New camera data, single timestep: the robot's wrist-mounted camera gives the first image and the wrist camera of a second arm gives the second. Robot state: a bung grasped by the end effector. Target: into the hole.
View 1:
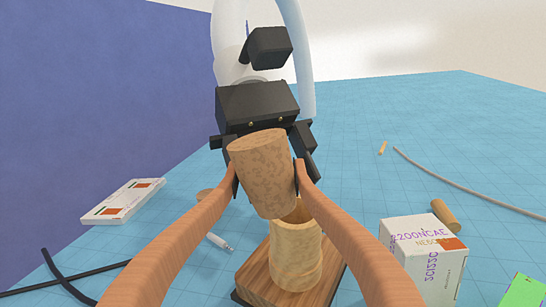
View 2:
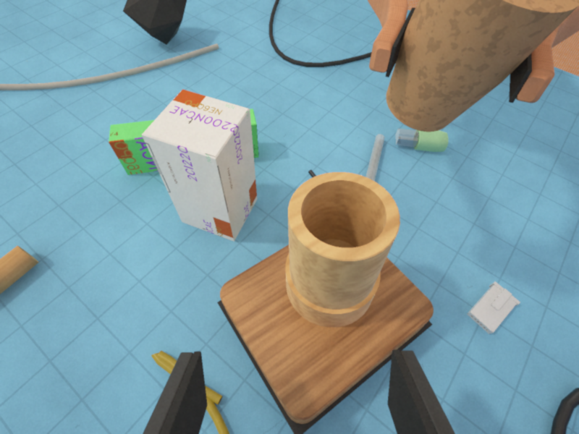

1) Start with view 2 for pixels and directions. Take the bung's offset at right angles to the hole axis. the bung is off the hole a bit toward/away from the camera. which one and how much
away, 31.6 mm

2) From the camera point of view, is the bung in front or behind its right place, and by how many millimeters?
Behind, 31.6 mm

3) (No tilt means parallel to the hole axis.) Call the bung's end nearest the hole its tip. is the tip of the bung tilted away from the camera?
yes

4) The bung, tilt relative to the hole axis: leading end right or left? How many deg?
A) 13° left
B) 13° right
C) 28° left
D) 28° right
A

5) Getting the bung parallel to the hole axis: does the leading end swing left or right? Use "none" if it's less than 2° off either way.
right
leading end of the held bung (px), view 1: (277, 207)
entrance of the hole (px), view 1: (295, 210)
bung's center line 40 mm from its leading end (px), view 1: (257, 145)
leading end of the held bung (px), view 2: (419, 104)
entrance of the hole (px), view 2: (343, 211)
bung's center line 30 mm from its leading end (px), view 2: (475, 22)
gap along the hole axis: 28.7 mm
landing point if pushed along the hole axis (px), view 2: (398, 164)
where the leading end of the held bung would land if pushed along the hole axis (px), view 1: (278, 243)
